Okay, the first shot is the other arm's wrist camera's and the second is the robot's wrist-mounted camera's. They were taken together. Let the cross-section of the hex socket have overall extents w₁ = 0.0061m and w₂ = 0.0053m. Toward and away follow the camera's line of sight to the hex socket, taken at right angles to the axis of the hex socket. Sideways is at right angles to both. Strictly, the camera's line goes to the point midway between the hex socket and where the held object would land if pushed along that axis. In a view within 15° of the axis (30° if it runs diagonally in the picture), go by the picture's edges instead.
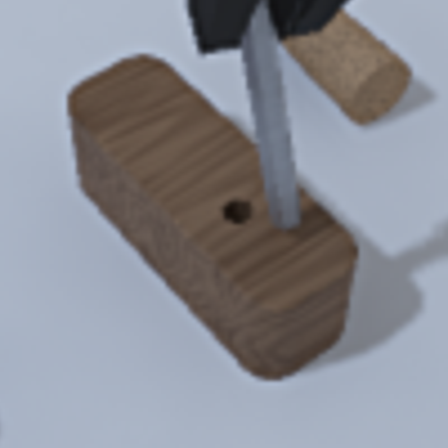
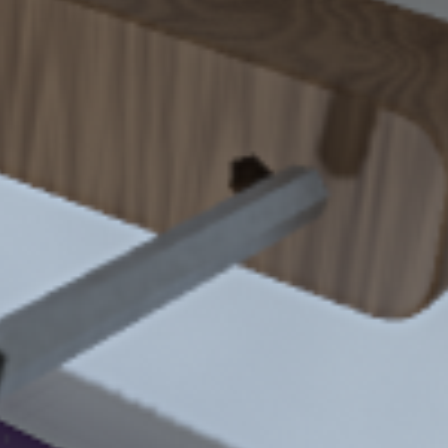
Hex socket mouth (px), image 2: [252, 182]
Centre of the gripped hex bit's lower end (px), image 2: [309, 188]

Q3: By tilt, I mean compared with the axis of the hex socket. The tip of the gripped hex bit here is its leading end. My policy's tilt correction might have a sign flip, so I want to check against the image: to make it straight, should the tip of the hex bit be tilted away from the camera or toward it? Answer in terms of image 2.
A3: The tip should be tilted away from the camera.
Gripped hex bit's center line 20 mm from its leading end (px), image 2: [157, 272]

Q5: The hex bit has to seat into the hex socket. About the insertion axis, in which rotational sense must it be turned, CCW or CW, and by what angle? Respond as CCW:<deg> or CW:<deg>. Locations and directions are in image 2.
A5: CCW:17.5

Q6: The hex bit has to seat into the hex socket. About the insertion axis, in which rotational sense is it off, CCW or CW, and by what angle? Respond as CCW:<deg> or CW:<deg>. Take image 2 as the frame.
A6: CW:17.5
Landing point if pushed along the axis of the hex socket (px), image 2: [331, 176]
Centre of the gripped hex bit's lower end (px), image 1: [286, 218]
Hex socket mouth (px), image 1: [237, 211]
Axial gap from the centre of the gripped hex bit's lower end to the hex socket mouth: 3.8 mm
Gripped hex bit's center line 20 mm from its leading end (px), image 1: [273, 138]
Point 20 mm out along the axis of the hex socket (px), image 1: [239, 135]
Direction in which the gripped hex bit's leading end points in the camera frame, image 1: [0.14, 0.64, 0.76]

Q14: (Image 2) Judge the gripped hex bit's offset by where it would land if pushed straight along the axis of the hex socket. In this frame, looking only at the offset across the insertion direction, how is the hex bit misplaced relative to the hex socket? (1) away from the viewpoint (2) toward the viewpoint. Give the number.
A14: 2

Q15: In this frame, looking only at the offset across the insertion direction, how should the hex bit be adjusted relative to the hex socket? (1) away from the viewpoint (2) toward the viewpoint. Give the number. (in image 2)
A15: 1
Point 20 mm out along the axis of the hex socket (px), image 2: [123, 254]
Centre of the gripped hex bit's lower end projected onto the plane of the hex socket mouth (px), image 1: [285, 232]

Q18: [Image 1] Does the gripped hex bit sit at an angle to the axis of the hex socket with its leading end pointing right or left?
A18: Right

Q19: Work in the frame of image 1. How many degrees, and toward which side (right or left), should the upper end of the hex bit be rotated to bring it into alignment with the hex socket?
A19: 8.8° to the right
